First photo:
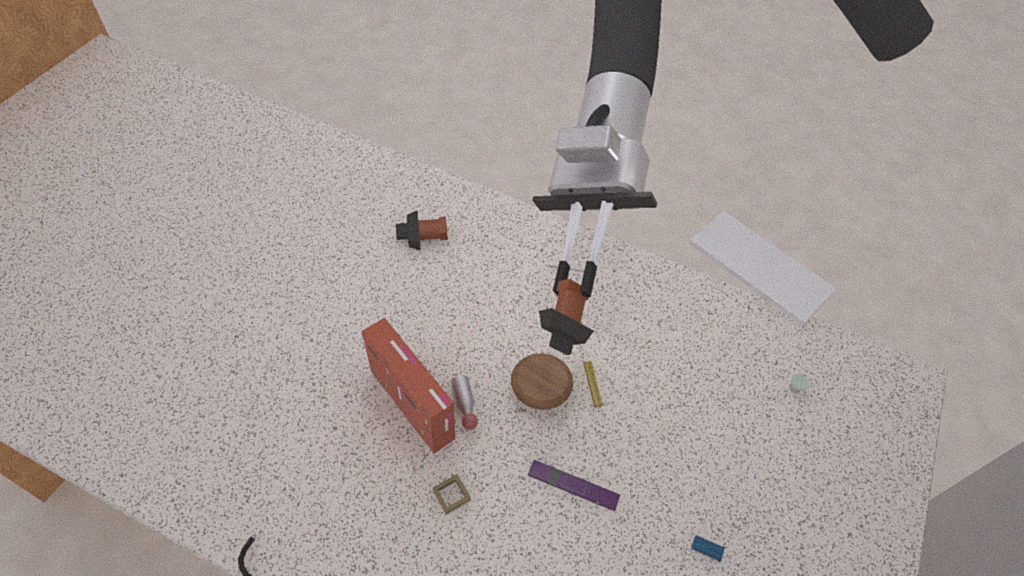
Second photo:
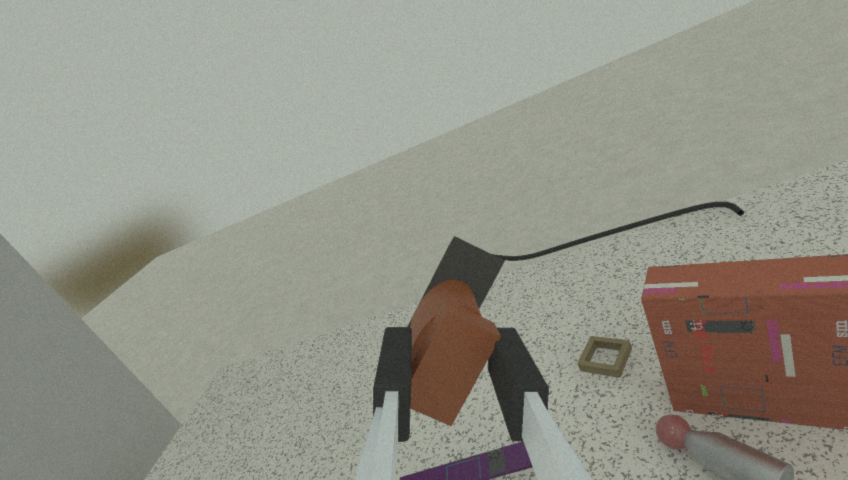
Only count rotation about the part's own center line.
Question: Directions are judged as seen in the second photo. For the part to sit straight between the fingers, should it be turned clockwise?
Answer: No
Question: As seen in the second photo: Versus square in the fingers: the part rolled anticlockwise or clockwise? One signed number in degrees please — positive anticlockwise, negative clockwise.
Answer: -26
